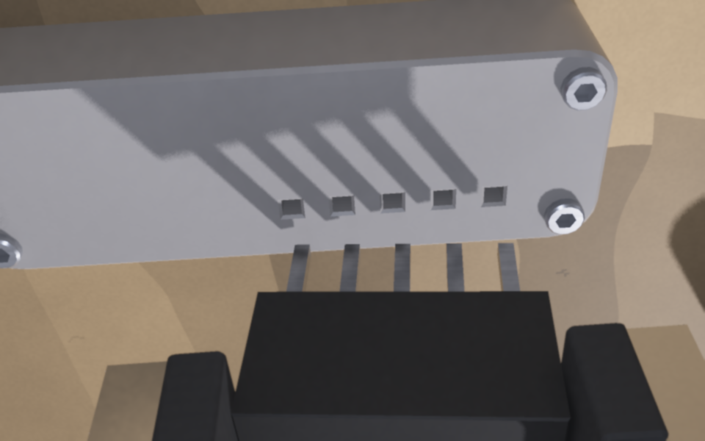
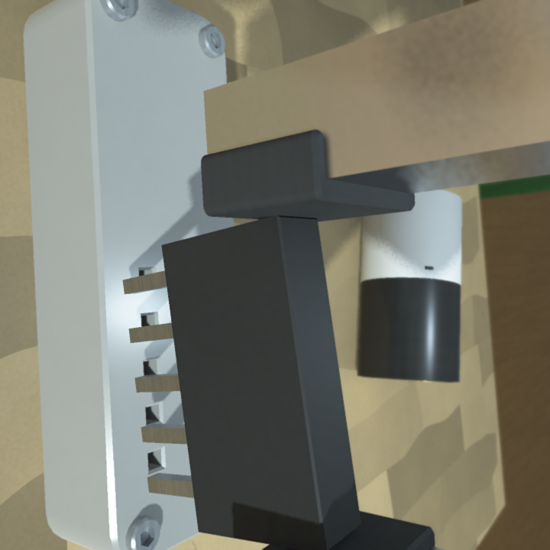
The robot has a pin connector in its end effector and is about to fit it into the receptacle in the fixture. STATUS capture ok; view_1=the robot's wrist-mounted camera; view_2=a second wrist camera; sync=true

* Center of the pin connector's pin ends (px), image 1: (403, 249)
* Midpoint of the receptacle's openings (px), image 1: (392, 202)
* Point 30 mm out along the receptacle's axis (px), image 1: (409, 347)
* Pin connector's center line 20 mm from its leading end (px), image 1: (400, 345)
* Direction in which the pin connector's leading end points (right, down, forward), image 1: [0.07, -0.64, 0.77]
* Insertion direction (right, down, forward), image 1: [-0.03, -0.63, 0.77]
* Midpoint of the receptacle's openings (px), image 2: (152, 369)
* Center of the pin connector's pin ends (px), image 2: (141, 383)
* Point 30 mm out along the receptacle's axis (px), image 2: (290, 380)
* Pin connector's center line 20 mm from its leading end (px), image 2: (232, 379)
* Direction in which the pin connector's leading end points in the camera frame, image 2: [-0.79, 0.14, 0.60]
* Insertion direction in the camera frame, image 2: [-0.79, 0.04, 0.61]
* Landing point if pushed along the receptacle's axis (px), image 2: (124, 381)
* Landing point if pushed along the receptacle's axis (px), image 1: (400, 231)
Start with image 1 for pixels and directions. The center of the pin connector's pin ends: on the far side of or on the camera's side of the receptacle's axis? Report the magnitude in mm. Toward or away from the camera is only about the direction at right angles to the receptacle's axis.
6.2 mm to the far side
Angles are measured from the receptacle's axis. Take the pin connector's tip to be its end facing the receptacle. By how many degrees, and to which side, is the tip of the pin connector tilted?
6° to the right
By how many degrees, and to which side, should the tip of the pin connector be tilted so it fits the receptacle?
6° to the left
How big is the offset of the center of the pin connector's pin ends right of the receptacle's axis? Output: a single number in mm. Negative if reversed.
0.7
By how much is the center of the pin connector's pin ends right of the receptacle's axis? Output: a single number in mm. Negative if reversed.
0.7
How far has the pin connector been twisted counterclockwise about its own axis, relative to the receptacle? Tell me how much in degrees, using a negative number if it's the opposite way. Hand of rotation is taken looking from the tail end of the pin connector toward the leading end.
1
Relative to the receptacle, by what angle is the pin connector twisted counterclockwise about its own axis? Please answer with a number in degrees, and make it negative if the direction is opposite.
1
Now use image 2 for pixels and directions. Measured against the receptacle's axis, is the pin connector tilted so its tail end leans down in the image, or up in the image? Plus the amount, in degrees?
5 degrees up
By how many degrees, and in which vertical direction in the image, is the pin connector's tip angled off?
5° down
